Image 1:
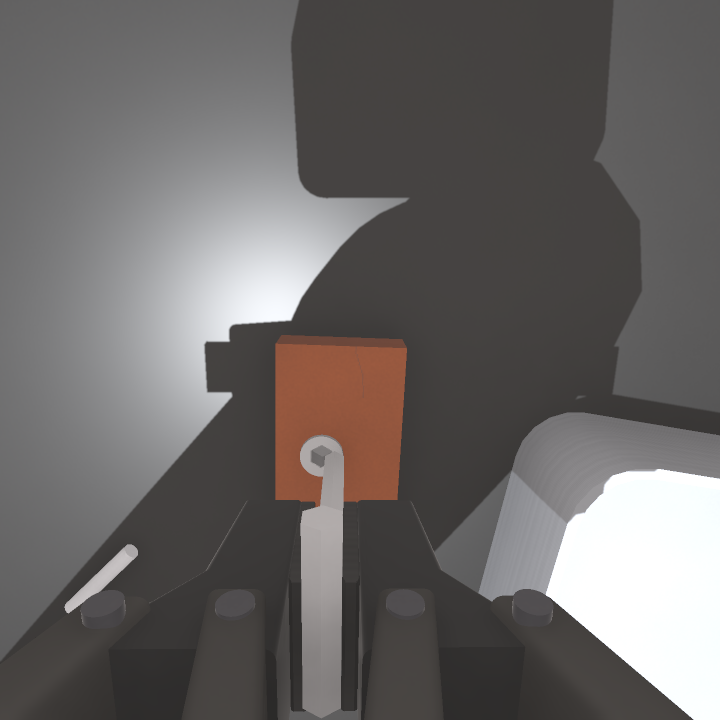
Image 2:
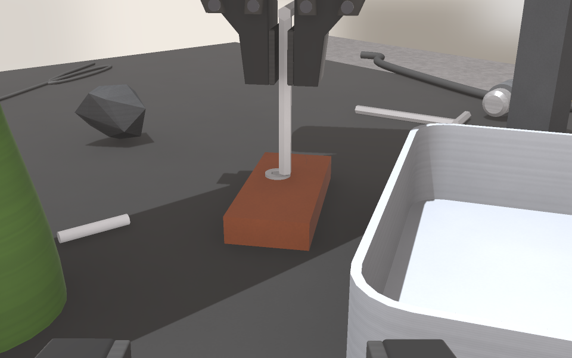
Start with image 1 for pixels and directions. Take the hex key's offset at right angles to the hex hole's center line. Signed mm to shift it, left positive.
3.4 mm
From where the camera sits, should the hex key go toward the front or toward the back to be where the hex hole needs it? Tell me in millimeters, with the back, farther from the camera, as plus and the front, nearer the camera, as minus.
-0.7 mm
